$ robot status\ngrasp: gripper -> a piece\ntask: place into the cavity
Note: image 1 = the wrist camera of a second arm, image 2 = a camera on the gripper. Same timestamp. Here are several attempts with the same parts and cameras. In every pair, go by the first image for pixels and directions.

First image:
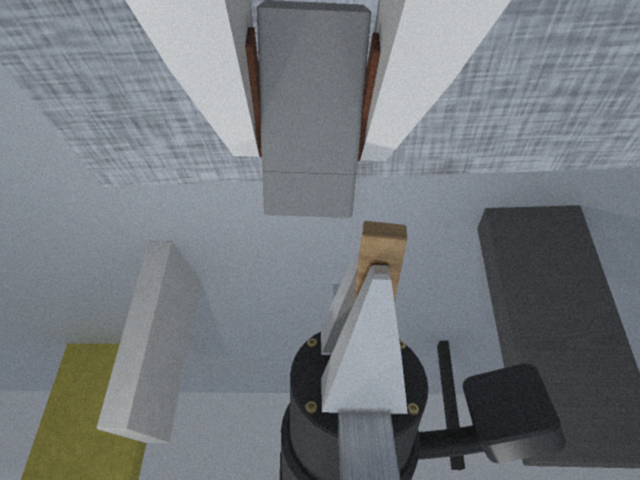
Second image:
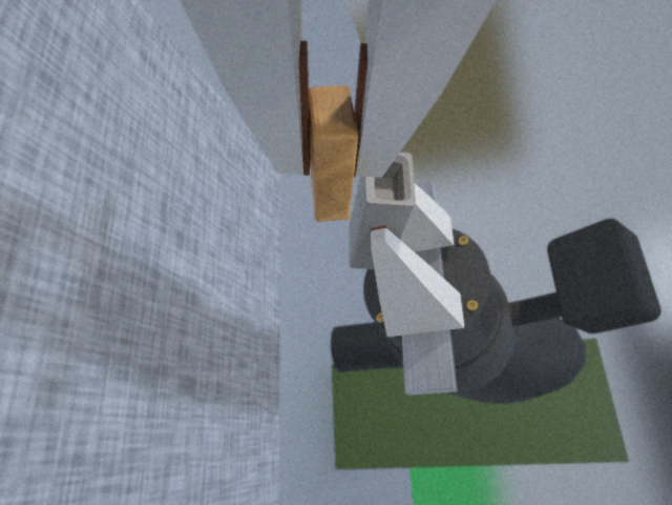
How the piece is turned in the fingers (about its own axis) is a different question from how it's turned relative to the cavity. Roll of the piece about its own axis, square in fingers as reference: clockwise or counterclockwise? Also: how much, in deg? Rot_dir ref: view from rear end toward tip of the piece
counterclockwise, 8 deg

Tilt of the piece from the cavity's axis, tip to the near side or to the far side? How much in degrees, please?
near side, 4 deg

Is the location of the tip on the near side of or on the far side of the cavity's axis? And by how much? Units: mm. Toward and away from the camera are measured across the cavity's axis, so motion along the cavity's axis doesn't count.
far side, 24.5 mm

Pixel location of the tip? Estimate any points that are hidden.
[385, 229]

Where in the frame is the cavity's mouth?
[308, 201]

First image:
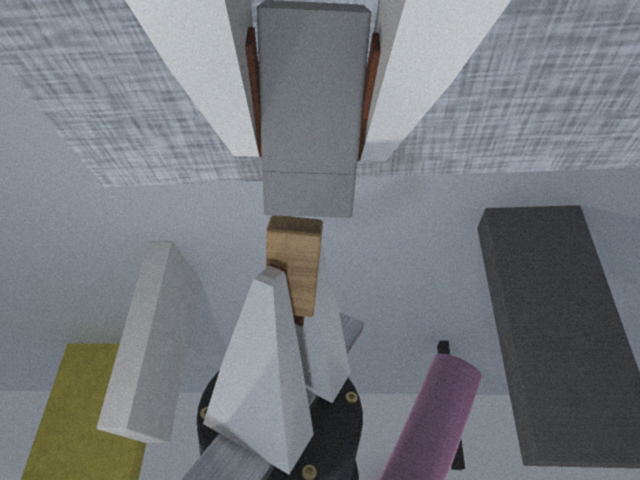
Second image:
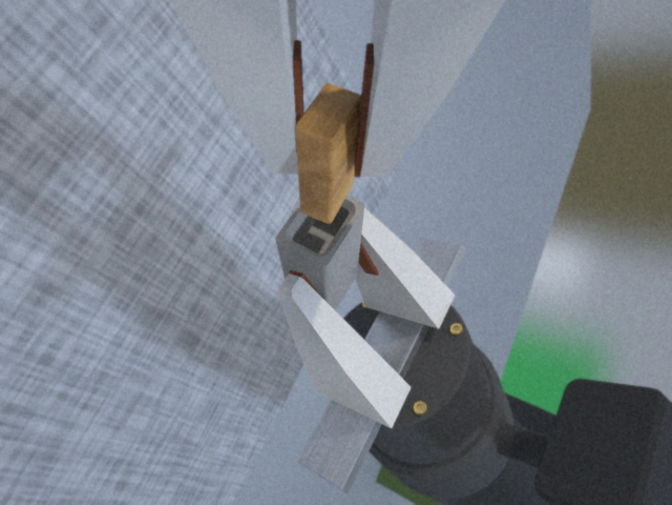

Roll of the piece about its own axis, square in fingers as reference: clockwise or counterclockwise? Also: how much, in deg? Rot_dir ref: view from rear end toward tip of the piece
clockwise, 24 deg

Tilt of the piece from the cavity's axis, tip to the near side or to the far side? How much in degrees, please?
0 deg

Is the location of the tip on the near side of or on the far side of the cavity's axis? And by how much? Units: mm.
0.0 mm

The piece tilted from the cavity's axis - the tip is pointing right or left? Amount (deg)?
right, 2 deg

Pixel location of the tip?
[295, 223]

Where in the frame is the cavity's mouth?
[308, 201]
